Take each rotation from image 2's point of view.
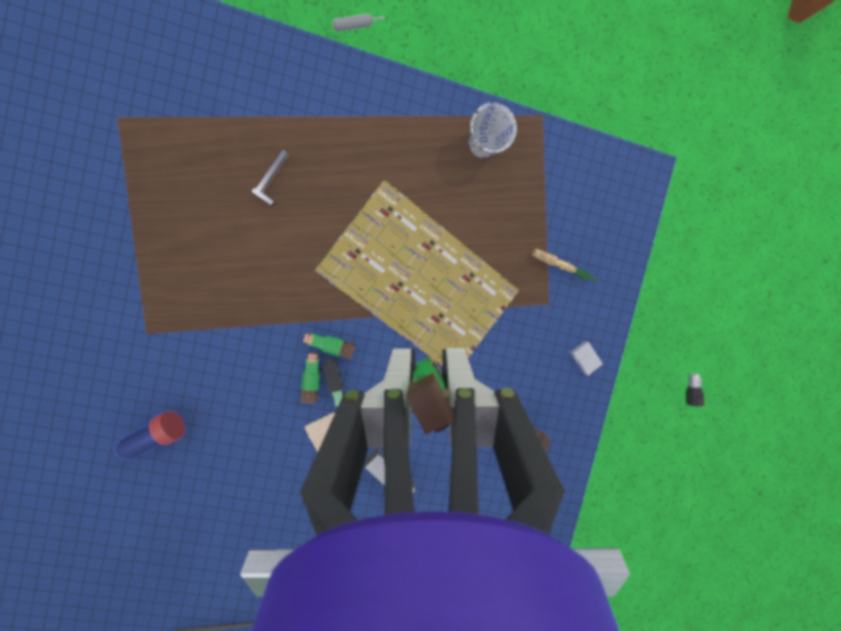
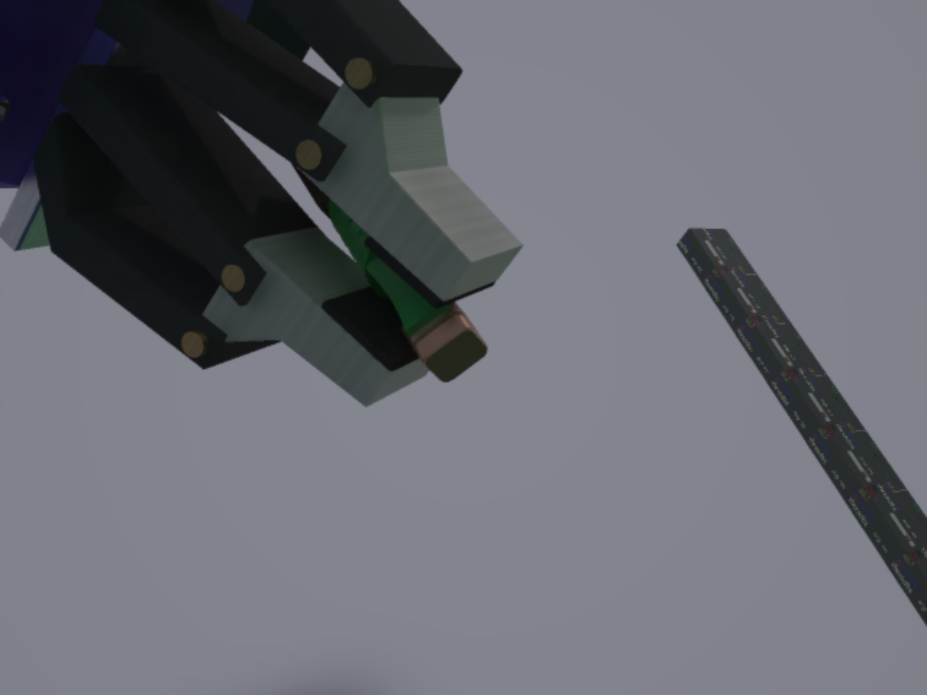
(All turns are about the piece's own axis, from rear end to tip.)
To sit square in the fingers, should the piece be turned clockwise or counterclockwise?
Counterclockwise
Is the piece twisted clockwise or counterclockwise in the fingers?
Clockwise
